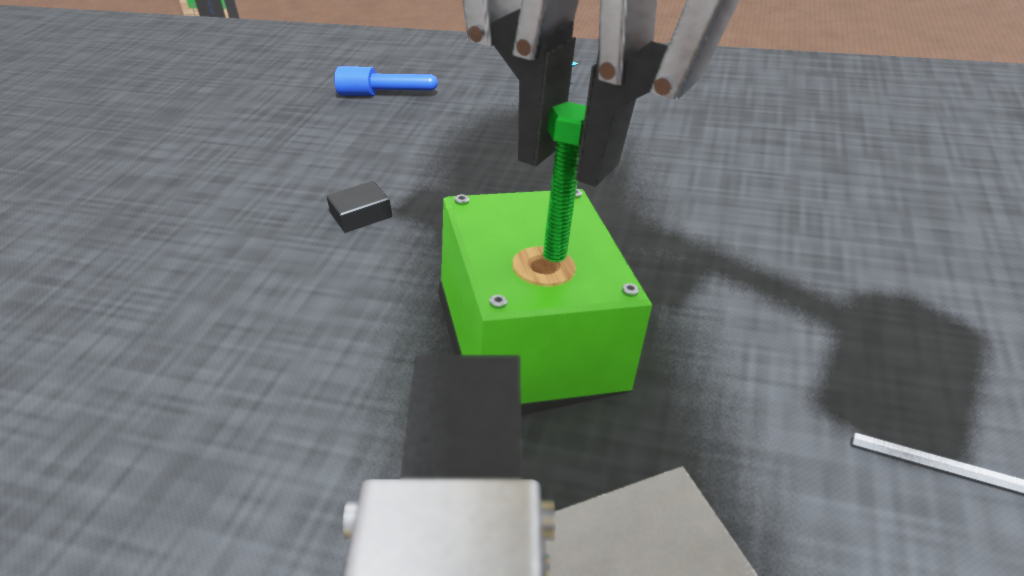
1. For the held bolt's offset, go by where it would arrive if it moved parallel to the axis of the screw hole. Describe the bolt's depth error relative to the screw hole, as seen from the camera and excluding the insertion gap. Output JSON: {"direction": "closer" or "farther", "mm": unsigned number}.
{"direction": "farther", "mm": 5.3}
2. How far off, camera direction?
5.3 mm too far from the camera.
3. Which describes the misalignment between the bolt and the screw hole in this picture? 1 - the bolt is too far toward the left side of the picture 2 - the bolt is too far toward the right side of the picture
2
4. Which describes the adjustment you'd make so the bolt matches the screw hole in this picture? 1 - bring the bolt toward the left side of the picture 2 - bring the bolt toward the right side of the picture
1
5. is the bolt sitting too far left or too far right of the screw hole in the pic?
too far right
